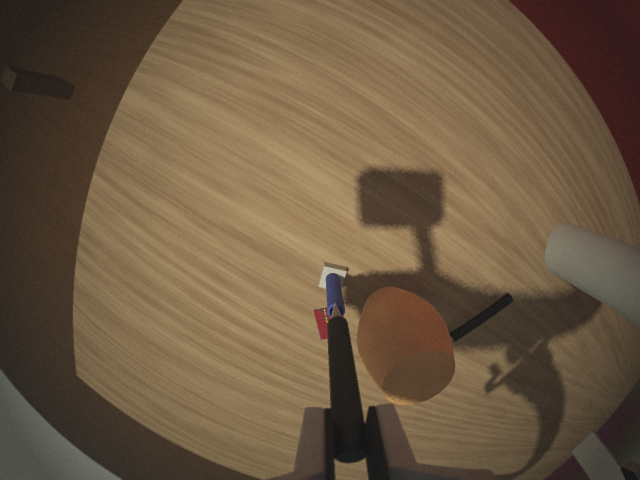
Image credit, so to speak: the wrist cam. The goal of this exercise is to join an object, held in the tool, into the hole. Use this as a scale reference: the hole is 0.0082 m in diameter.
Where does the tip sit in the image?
(335, 304)

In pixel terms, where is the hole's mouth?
(336, 311)

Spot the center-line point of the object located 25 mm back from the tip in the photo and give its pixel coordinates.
(337, 327)

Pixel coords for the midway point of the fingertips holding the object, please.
(348, 422)

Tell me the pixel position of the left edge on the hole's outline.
(329, 312)

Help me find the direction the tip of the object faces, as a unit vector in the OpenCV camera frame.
[0.00, -0.25, 0.97]

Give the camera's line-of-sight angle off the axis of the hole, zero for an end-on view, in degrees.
30.5

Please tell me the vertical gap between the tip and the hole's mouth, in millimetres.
1.2

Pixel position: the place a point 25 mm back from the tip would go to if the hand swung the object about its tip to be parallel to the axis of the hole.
(337, 327)

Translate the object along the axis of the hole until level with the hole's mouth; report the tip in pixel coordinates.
(335, 303)

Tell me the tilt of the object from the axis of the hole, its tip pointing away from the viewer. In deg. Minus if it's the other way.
0.0

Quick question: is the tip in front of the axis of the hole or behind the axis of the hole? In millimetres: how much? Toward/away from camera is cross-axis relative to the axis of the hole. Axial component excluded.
5.8 mm in front
